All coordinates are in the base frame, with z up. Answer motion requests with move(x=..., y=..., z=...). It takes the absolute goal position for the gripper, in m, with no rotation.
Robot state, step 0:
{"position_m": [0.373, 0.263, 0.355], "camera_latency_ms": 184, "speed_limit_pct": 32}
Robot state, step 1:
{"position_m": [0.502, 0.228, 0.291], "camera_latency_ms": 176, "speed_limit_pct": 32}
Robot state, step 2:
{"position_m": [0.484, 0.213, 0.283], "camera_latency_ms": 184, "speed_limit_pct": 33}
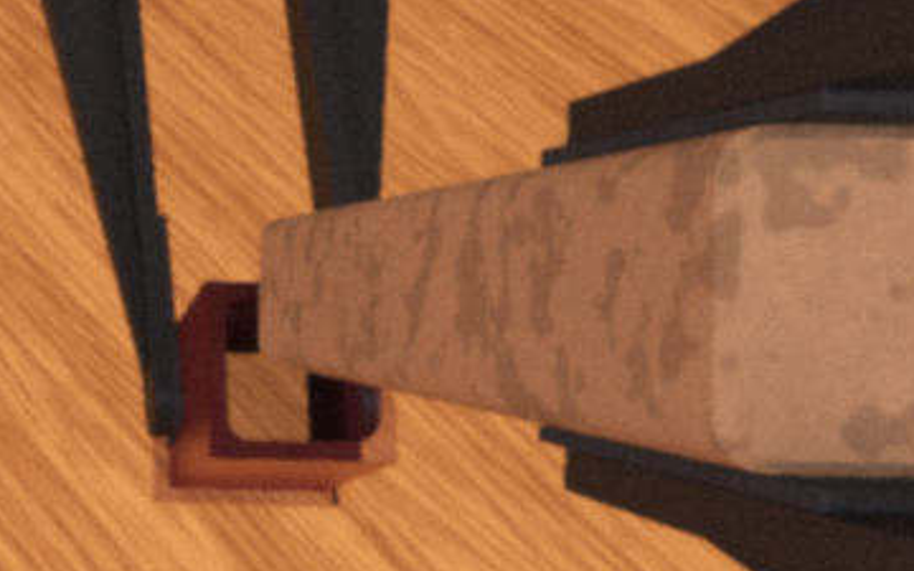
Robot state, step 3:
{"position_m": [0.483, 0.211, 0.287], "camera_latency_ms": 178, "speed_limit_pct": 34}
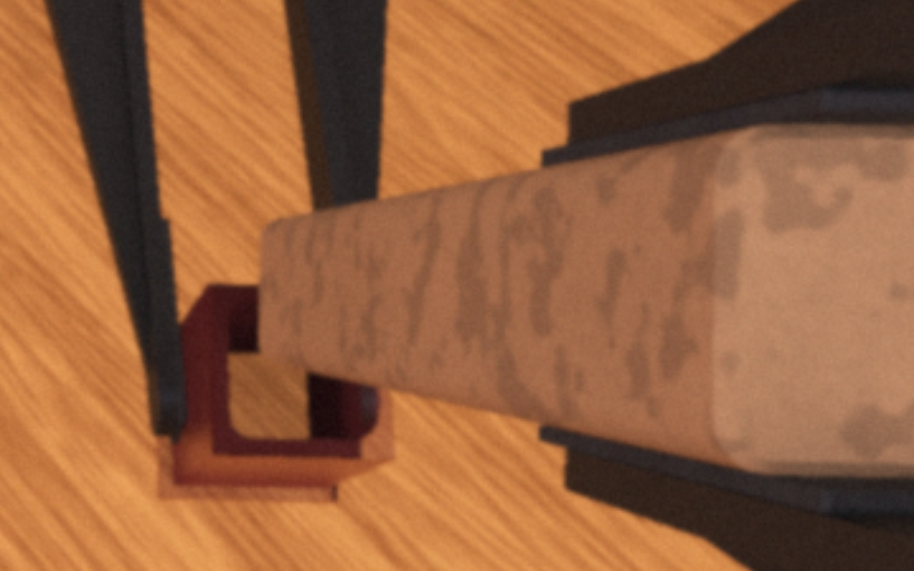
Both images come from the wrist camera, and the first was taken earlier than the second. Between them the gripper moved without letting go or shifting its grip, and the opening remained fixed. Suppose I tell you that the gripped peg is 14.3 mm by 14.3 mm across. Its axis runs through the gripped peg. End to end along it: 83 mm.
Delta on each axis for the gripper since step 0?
[0.110, -0.052, -0.068]
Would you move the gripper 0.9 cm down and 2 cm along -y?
move(x=0.483, y=0.191, z=0.278)
